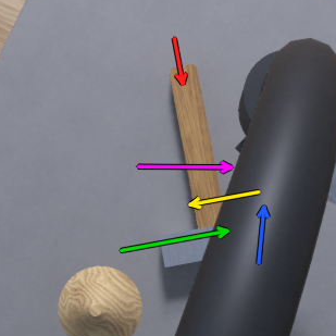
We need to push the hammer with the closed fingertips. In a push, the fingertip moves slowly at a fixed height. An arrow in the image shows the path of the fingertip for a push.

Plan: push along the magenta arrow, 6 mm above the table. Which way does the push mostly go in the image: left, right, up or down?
right

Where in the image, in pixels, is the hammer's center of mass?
(209, 235)

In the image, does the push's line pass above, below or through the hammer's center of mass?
Above it

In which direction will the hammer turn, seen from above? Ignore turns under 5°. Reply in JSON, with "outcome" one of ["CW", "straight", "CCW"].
{"outcome": "CW"}
